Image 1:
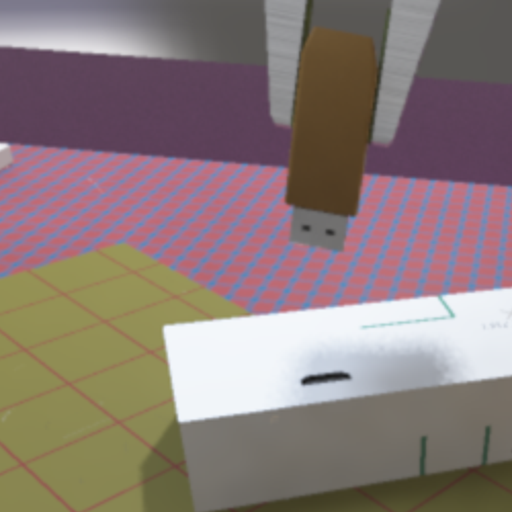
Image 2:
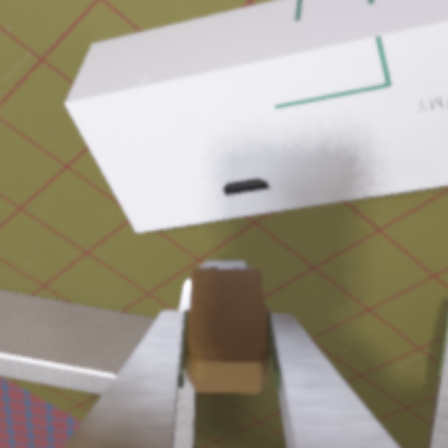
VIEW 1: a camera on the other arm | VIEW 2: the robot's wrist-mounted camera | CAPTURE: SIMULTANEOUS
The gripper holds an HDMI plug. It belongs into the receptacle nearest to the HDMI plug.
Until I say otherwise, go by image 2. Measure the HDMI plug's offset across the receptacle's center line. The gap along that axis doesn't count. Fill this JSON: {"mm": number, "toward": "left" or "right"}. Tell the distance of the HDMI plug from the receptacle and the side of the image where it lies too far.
{"mm": 1.8, "toward": "left"}
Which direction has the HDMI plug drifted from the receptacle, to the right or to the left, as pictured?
It has drifted to the left.
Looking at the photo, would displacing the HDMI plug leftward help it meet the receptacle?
No
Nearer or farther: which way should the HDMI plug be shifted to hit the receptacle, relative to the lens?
Farther
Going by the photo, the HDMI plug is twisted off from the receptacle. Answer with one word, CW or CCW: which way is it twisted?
CW
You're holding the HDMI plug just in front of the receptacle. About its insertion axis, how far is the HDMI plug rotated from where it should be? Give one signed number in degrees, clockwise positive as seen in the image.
+19°
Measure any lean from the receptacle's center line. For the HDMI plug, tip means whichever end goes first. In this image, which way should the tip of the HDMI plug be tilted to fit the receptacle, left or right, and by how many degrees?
Right, 5 degrees
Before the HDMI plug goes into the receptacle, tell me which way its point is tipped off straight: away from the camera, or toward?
Away
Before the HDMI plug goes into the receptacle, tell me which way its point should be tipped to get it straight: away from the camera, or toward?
Toward
